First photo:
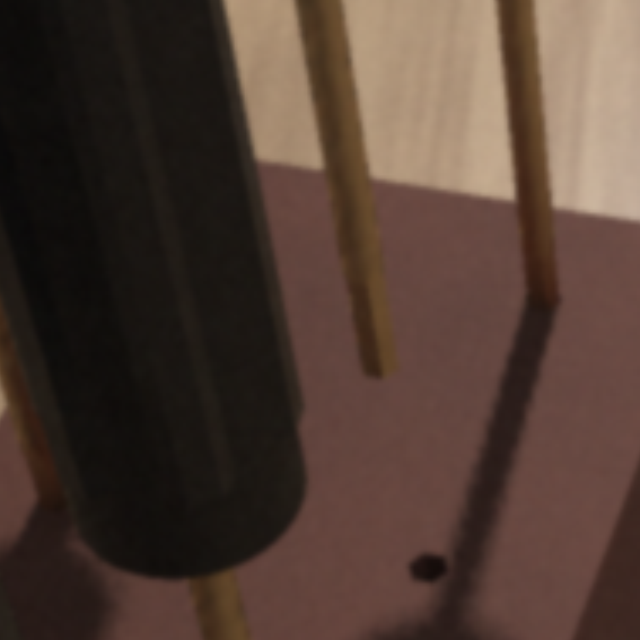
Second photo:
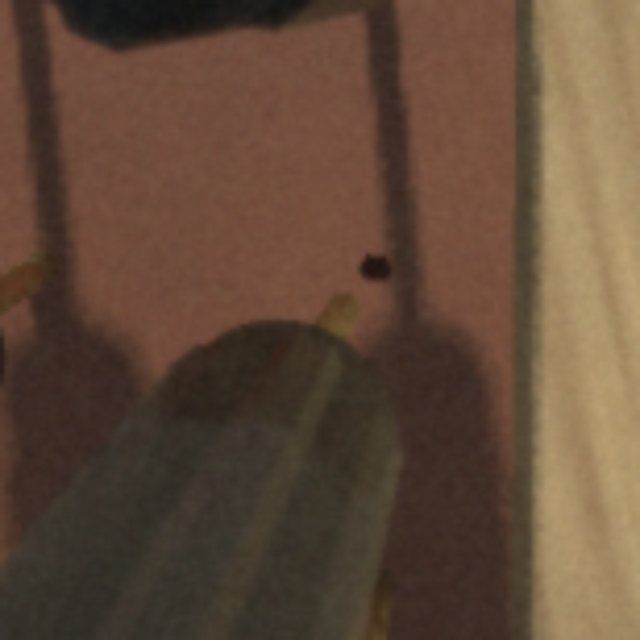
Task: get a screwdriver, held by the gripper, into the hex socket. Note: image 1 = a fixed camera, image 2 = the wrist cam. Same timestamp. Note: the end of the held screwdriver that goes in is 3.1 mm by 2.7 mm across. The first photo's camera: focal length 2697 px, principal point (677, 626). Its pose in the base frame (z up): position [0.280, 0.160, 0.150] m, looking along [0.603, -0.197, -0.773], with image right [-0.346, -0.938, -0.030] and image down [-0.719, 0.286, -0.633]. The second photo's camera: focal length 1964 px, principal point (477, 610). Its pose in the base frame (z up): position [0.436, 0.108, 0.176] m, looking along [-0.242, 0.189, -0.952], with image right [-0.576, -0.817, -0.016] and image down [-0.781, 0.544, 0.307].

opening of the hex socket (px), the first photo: (428, 568)
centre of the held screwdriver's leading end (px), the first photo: (379, 367)
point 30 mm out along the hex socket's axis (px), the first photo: (385, 297)
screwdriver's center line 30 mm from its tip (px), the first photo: (325, 45)
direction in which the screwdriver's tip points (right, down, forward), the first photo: [0.03, 0.63, 0.78]
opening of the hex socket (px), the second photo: (375, 270)
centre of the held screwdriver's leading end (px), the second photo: (342, 307)
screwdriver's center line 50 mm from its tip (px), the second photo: (277, 442)
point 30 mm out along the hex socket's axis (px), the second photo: (351, 321)
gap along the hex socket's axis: 22.6 mm
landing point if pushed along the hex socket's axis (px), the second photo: (361, 270)
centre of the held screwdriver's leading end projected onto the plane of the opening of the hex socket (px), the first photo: (412, 565)

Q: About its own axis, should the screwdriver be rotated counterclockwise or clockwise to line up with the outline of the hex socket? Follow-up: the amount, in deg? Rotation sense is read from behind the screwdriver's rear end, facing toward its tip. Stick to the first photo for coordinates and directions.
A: Hard to tell from this view: somewhere between 13 degrees clockwise and 15 degrees counterclockwise. A closer look or another angle would help.

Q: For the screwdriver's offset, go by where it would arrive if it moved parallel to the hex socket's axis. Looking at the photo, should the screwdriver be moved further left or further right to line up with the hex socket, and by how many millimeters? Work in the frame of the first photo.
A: Further right, 1.2 mm

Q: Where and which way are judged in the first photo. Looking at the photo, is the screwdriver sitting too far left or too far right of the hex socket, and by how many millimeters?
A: Too far left, 1.2 mm
